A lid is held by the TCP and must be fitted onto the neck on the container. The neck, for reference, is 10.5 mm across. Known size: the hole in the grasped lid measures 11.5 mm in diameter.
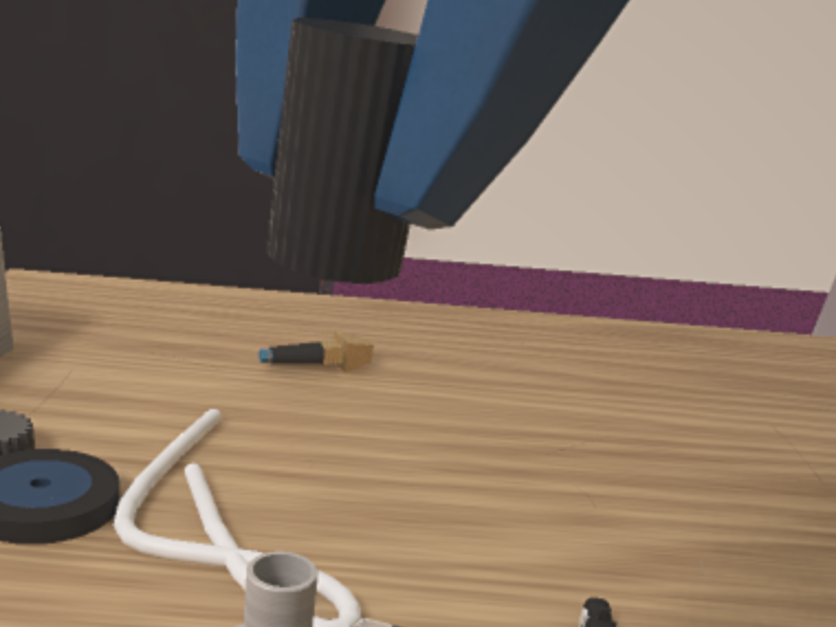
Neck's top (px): (282, 570)
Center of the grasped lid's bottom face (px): (334, 259)
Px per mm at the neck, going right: 6.9
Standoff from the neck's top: 44 mm
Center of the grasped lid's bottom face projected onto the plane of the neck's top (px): (306, 572)
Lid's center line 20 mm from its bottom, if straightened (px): (351, 61)
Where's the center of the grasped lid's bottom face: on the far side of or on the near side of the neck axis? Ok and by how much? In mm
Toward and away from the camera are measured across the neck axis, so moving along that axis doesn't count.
0 mm
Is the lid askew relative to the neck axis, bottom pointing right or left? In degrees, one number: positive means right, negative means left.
-3.8
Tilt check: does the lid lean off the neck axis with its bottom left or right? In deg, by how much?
Left, 3.8°
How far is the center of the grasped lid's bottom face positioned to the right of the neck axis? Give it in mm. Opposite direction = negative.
4
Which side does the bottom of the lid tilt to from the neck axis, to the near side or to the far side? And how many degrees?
Far side, 3.5°
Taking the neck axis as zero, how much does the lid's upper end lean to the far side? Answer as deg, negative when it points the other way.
-3.5
